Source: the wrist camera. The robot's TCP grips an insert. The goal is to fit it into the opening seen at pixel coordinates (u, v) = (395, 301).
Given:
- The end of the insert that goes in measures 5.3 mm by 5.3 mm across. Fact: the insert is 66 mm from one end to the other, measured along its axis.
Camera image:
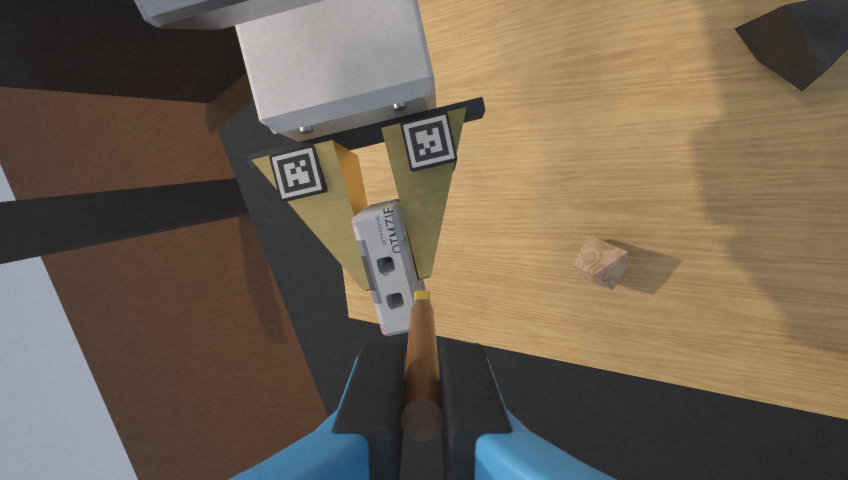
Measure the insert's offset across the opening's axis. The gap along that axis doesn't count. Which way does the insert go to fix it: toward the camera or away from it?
Away from the camera, 4.5 mm.

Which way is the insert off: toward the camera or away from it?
Toward the camera, 4.5 mm.

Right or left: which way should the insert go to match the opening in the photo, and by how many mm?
Left, 9.2 mm

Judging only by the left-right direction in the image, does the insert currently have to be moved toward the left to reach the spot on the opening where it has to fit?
Yes

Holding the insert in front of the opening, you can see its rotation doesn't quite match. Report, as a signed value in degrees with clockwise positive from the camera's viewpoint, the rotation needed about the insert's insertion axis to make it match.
-13 degrees

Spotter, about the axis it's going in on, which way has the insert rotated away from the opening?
Clockwise

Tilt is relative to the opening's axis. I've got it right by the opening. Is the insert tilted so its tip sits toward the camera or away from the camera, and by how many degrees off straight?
Tip away from the camera, 3°

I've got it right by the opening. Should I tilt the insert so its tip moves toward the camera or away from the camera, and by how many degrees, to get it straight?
Tip toward the camera, 3°

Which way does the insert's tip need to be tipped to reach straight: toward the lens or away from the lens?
Toward the lens, by 3°.
